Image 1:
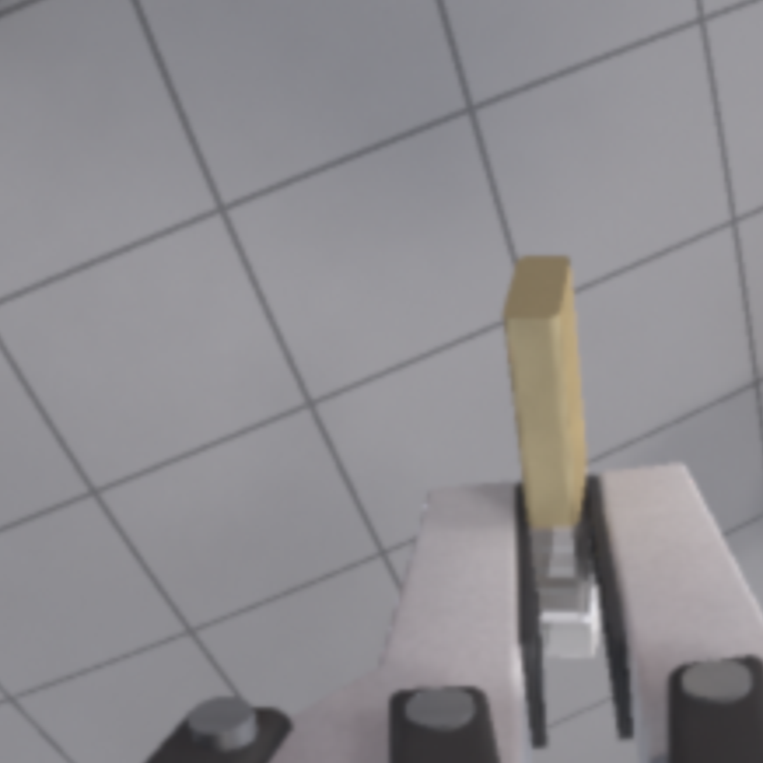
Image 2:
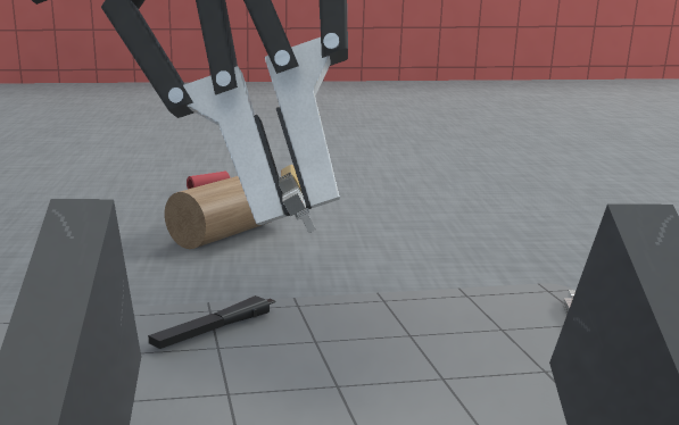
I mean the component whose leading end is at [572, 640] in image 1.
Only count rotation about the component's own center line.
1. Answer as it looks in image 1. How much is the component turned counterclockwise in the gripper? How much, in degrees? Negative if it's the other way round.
-10
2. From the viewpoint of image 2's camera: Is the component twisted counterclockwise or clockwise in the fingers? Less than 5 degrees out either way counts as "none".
Counterclockwise
